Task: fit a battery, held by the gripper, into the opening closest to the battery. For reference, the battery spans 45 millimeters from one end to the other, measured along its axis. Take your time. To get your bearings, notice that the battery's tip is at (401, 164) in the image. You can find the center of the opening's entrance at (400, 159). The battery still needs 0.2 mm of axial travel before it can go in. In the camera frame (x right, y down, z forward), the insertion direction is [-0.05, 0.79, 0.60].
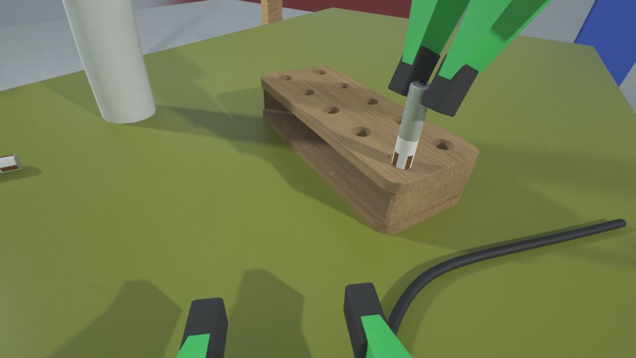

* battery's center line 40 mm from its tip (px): (420, 93)
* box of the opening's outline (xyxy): [388, 152, 412, 165]
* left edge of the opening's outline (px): (388, 156)
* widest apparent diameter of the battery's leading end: 19 px
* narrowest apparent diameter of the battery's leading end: 10 px
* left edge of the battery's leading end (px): (392, 162)
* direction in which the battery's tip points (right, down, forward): [-0.05, 0.80, 0.60]
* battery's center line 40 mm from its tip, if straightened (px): (419, 93)
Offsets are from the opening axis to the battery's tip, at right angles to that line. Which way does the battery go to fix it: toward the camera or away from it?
Away from the camera, 5.1 mm.
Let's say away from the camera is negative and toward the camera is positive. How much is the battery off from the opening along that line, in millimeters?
+5.1 mm
